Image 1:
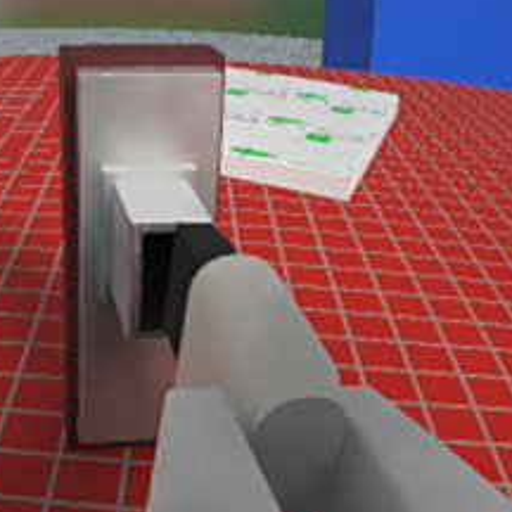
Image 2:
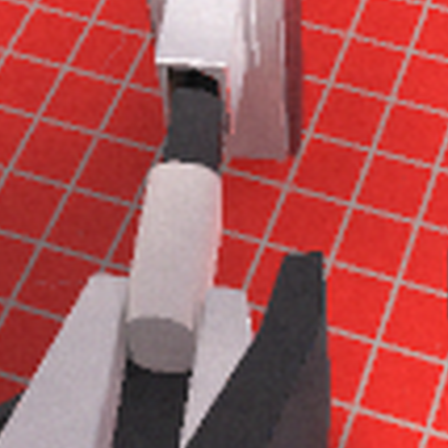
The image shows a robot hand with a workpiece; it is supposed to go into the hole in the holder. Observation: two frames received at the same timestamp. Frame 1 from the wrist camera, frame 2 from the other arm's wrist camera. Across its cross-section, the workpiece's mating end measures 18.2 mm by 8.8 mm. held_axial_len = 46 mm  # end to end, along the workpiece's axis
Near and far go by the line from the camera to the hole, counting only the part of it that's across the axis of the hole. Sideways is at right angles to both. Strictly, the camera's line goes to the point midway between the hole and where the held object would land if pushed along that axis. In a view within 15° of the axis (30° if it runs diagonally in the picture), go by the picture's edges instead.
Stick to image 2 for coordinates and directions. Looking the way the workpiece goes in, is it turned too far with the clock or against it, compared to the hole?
With it
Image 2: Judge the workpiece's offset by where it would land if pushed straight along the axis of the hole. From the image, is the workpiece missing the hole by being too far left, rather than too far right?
No
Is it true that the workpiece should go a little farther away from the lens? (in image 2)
Yes
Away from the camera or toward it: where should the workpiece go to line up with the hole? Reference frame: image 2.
Away from it
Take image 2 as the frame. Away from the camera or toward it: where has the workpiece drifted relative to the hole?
Toward it
